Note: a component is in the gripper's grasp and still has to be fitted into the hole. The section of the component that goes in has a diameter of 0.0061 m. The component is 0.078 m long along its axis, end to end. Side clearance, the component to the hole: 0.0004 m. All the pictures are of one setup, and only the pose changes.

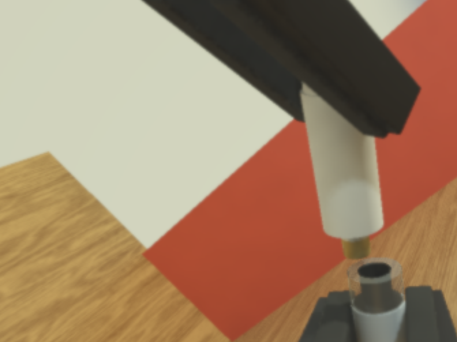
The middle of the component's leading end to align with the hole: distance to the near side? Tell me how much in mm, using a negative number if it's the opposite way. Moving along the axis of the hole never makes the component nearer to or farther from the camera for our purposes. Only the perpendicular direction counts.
+4
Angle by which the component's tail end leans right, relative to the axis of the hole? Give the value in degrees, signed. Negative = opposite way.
-0.2

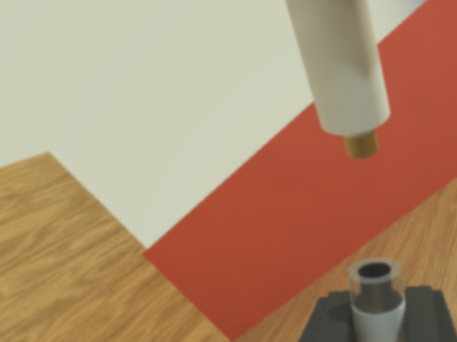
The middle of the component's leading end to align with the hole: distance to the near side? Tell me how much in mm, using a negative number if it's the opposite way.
-2
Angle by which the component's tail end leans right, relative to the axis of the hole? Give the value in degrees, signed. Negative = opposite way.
-6.5

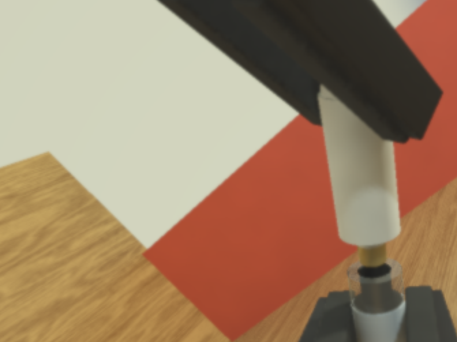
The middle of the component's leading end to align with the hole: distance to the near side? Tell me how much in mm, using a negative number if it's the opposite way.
0
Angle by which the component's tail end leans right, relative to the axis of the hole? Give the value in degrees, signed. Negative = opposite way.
0.0

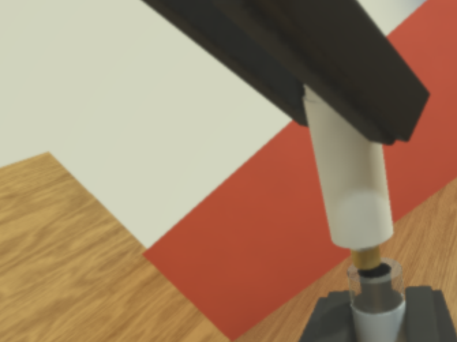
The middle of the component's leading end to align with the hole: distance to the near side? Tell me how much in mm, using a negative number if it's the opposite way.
-1
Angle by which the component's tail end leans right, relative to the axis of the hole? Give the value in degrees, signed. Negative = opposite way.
-2.1

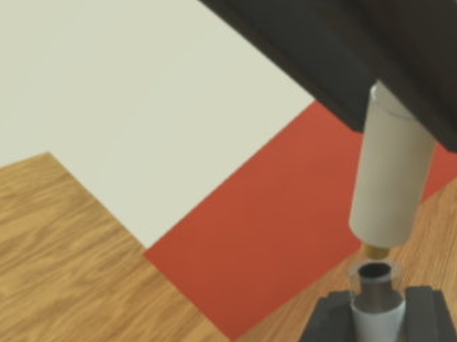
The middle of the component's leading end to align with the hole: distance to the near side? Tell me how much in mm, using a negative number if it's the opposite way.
-1
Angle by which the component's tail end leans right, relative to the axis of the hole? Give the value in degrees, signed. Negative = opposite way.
+14.2

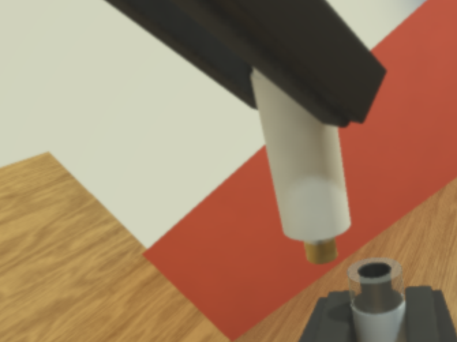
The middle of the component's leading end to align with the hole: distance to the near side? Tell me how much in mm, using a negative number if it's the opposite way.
-7
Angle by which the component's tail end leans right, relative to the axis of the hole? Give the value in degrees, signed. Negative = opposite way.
0.0

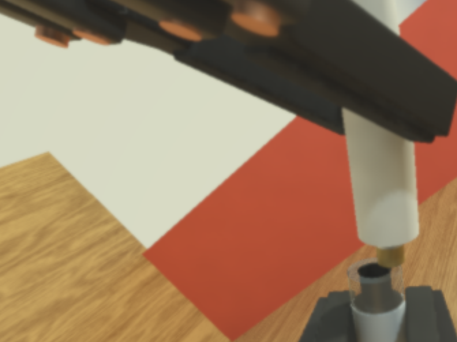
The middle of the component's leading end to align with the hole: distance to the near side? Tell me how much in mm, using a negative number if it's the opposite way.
0
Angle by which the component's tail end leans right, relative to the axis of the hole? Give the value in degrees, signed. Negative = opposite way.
+0.3

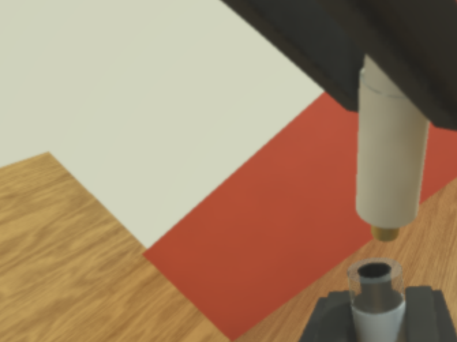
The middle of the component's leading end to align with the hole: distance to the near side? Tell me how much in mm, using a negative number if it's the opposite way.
+3
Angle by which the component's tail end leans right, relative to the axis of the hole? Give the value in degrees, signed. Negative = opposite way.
+7.8
